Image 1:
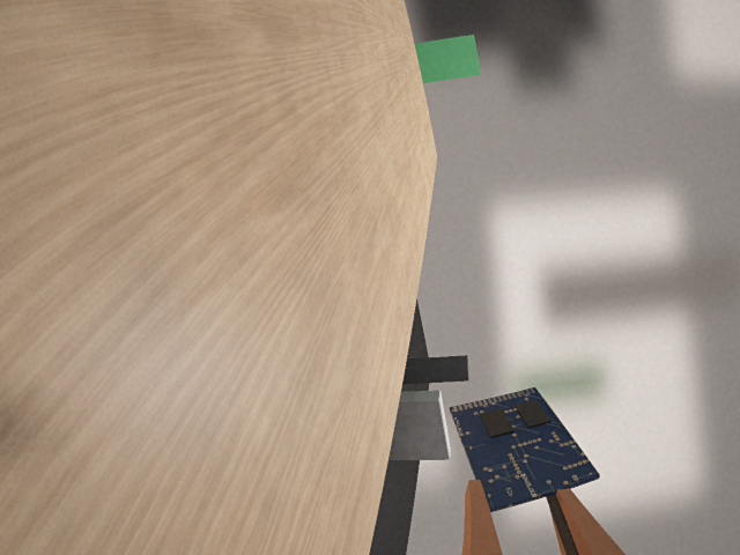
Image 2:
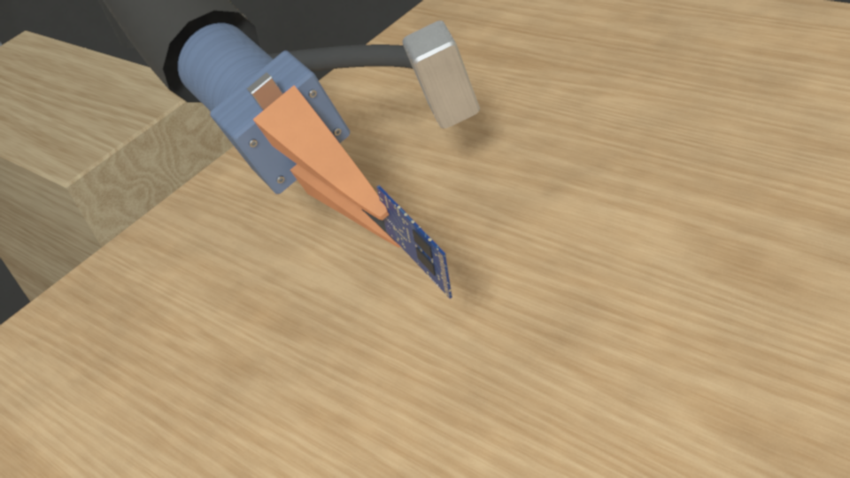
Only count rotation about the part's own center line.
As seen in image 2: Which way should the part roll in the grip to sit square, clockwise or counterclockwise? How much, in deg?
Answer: 12° counterclockwise
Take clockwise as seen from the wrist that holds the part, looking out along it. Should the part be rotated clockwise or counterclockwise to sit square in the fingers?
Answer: clockwise
